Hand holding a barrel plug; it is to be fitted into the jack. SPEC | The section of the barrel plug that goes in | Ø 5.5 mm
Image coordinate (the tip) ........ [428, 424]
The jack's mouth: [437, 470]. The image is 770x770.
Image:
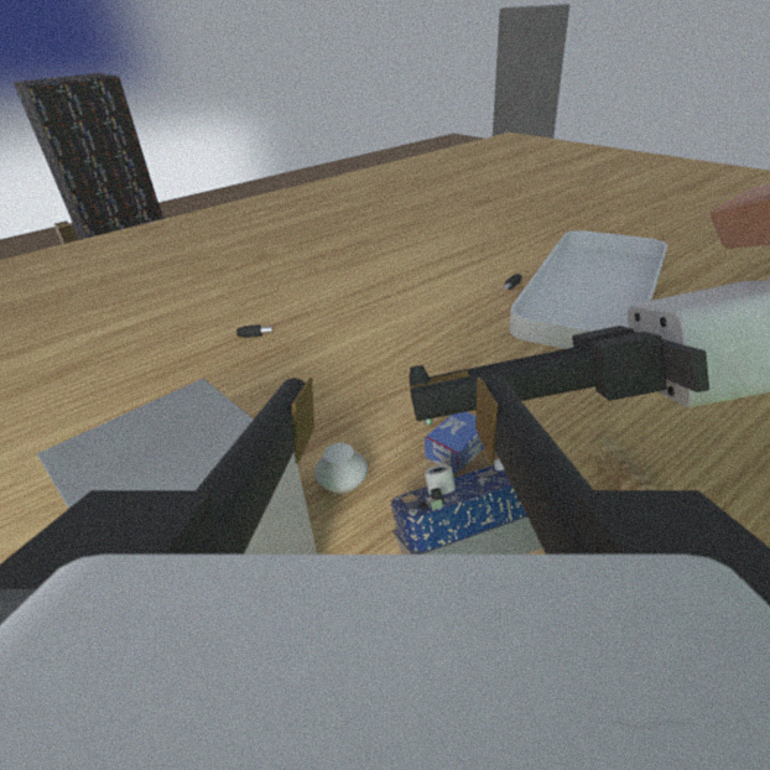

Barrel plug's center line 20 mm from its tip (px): [421, 389]
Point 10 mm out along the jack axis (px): [434, 453]
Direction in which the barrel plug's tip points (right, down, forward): [0.22, 0.95, 0.21]
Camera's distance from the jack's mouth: 29.9 cm
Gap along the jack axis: 26.3 mm
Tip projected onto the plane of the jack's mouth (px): [438, 468]
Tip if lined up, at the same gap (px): [428, 425]
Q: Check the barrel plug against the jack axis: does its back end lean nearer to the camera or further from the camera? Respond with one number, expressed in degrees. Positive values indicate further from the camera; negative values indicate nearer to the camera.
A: -2
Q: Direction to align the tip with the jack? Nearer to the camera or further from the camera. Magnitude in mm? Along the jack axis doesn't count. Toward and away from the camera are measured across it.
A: Can't tell exactly from this view: somewhere between 10.0 mm nearer and 0.0 mm. I'd look again from closer, or from another side.
